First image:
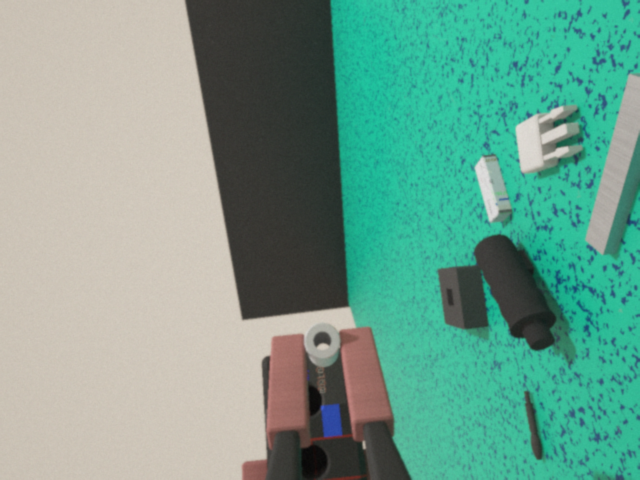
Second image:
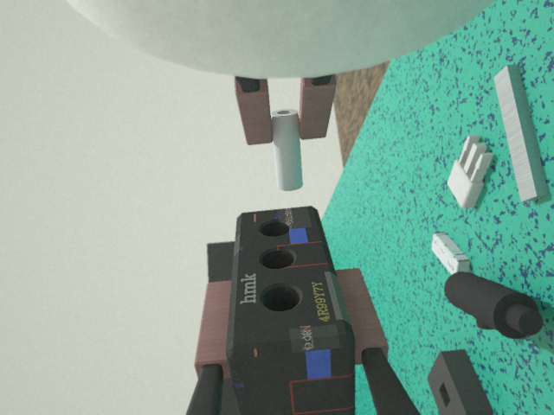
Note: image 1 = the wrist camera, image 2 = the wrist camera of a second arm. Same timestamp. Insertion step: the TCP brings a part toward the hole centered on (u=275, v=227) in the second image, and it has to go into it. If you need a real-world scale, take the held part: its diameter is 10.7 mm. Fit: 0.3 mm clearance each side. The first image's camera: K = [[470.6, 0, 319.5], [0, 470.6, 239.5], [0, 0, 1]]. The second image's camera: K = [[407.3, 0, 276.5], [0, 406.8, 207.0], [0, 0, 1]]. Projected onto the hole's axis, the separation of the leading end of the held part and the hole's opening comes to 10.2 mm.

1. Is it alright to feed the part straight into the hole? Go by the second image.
No. Shift the part 7.5 mm left and 16.0 mm towards the camera. Then slide it straight in.
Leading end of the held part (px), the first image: (323,351)
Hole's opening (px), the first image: (306,400)
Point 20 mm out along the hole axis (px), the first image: (304,400)
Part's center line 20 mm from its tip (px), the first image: (322,344)
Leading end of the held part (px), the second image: (290,185)
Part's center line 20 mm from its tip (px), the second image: (286,139)
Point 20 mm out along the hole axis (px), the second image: (270,181)
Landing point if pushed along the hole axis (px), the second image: (291,207)
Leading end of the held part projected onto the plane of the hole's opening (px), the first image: (323,354)
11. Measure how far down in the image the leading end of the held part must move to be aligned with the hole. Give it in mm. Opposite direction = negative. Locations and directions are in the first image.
16.5
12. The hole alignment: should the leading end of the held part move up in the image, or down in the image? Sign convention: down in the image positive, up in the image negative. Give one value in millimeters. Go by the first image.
16.5
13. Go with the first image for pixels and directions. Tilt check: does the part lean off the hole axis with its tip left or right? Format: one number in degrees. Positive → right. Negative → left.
0
